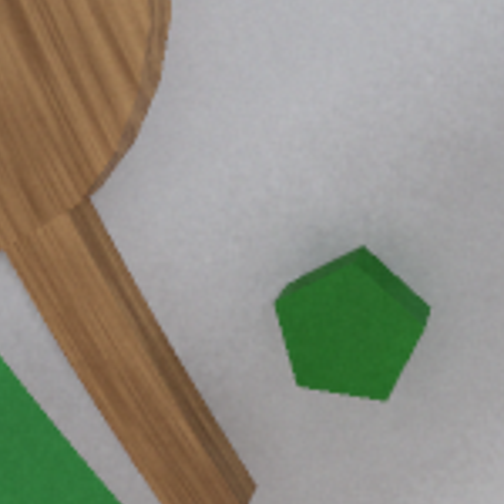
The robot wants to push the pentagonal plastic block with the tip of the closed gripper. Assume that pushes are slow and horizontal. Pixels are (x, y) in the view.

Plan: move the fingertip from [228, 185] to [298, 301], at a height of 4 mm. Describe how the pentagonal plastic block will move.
It slides, and turns counterclockwise by about 10° (seen from above).
